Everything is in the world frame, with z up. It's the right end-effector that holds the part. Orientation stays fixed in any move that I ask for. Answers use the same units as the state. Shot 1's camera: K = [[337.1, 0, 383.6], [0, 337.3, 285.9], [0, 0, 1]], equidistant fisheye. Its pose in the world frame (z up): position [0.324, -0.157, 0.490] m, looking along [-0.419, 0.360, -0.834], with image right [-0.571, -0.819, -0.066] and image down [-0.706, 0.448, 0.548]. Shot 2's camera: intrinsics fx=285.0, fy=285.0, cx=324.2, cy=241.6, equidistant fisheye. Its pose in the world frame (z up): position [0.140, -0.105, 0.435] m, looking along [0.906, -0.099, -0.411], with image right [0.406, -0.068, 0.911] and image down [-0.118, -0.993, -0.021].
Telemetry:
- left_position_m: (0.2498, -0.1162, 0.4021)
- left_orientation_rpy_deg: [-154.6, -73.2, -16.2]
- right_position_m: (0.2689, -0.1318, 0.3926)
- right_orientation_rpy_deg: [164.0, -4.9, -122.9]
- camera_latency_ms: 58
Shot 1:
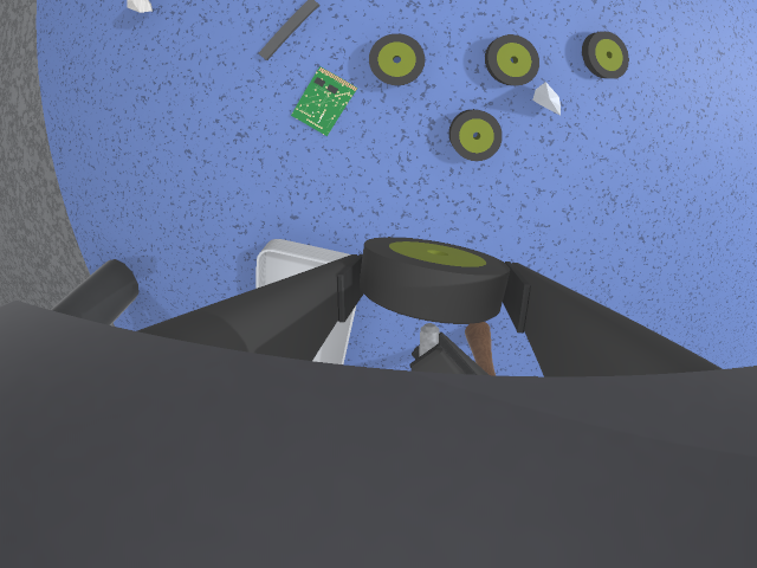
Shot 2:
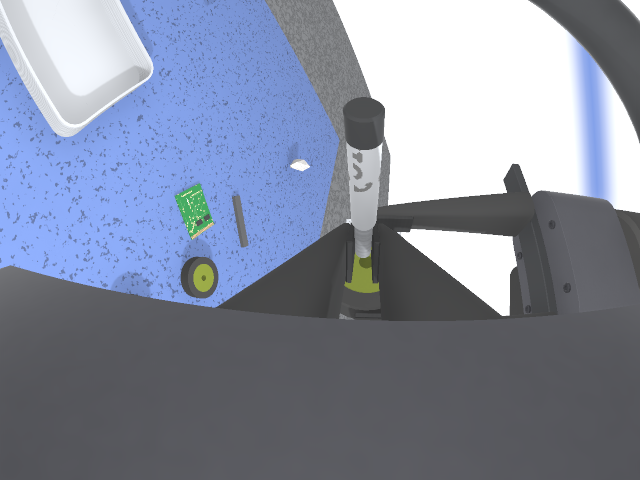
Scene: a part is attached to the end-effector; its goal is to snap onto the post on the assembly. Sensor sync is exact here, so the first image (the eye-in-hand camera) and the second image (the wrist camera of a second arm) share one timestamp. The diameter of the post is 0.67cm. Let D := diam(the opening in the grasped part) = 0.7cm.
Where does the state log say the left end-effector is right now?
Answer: (0.2498, -0.1162, 0.4021)
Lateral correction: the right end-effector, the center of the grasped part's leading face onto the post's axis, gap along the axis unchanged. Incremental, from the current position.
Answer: (-0.0007, -0.0002, -0.0016)
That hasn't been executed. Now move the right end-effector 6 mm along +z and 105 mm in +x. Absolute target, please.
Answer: (0.3739, -0.1318, 0.3986)
